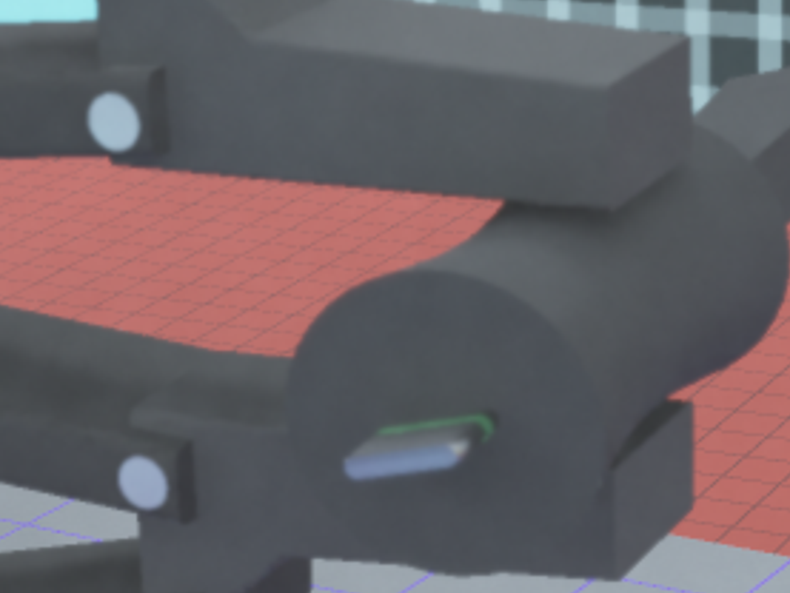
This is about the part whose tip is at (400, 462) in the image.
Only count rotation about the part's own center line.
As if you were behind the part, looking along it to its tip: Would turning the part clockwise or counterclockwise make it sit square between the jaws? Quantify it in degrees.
Counterclockwise, 14.2 deg

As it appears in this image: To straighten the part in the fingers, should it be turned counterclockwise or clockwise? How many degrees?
Clockwise, 14.2 deg

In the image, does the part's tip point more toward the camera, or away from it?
Toward

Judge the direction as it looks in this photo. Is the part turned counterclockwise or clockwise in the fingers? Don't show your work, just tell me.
Counterclockwise

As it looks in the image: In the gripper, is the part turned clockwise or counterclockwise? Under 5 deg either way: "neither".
Counterclockwise
